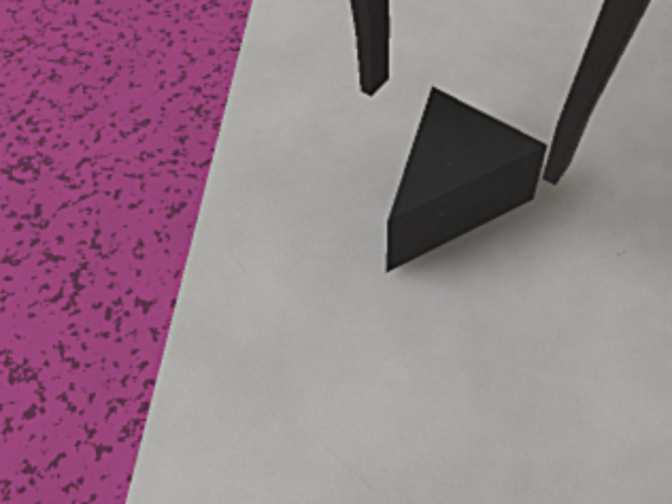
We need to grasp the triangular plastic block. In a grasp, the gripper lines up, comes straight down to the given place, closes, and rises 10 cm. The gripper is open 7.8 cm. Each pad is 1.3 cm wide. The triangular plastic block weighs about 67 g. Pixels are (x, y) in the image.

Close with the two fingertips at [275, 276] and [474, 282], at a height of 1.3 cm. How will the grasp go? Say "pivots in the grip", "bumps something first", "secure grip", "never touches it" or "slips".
never touches it
